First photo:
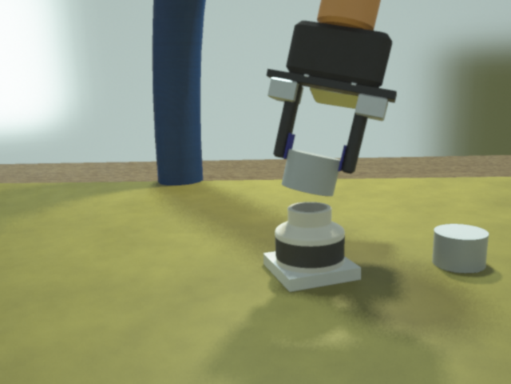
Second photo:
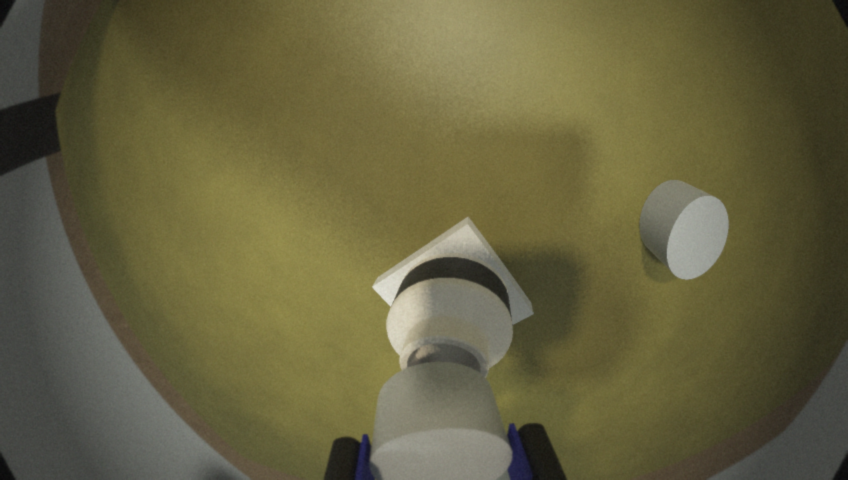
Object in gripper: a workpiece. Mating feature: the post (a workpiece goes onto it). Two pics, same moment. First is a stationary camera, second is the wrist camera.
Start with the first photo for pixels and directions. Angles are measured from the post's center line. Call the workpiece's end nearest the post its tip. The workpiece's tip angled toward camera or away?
toward
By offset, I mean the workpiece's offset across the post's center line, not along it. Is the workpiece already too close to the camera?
Yes
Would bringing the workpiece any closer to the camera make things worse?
Yes
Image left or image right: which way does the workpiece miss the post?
Image left
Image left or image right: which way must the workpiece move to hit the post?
Image right
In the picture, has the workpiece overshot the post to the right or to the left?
It has overshot to the left.
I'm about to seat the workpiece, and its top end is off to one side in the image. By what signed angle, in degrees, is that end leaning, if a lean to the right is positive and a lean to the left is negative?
13°
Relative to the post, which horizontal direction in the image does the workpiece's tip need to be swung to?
Right
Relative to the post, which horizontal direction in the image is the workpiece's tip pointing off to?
Left
